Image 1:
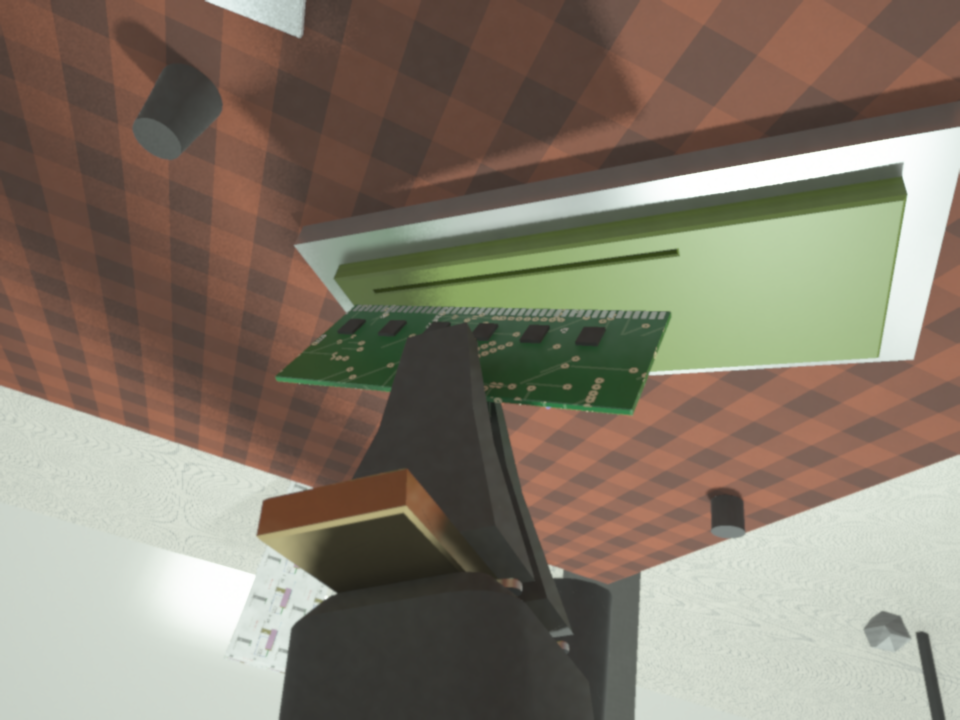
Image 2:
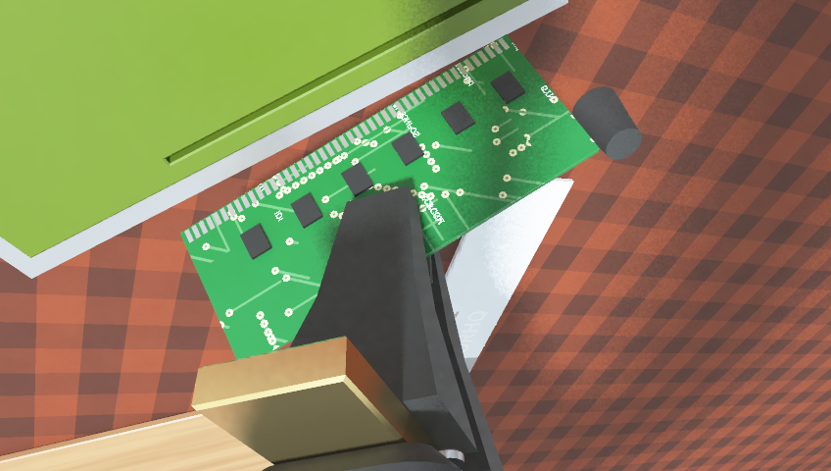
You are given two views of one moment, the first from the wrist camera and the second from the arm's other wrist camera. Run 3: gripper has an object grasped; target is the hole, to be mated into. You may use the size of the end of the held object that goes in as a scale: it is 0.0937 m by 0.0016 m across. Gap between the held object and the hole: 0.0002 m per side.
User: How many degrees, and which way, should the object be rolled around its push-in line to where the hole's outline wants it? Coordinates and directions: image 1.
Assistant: 2.4° counterclockwise.
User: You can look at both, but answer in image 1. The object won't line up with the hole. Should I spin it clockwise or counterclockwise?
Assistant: Spin it 2.4° counterclockwise.
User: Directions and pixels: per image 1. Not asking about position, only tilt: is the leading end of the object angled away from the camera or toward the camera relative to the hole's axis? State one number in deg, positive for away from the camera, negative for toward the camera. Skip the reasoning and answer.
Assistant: +14.8
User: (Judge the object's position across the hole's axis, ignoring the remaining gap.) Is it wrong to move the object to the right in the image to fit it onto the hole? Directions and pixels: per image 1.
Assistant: No
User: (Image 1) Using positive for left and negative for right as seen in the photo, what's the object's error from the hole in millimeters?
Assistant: +2.2 mm
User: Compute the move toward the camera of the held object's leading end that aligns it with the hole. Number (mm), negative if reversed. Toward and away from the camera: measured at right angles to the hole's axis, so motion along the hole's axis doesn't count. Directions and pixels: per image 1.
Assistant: -4.5
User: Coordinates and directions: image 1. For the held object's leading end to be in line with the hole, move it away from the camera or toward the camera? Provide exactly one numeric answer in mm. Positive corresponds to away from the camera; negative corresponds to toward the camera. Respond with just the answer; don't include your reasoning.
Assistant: +4.5
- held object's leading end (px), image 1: [494, 309]
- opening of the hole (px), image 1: [510, 274]
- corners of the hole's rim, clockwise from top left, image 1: [377, 289], [669, 250], [670, 256], [379, 294]
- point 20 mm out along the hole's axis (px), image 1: [498, 327]
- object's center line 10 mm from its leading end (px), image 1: [479, 328]
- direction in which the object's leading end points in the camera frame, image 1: [0.42, -0.56, 0.71]
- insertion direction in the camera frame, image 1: [0.18, -0.81, 0.55]
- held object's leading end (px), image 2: [344, 134]
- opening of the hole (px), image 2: [323, 80]
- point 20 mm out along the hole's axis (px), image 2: [337, 124]
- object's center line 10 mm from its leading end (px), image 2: [363, 164]
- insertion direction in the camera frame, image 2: [-0.27, -0.69, 0.67]
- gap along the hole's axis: 17.9 mm
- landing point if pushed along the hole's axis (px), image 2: [331, 95]
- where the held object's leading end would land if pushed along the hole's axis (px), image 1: [505, 262]
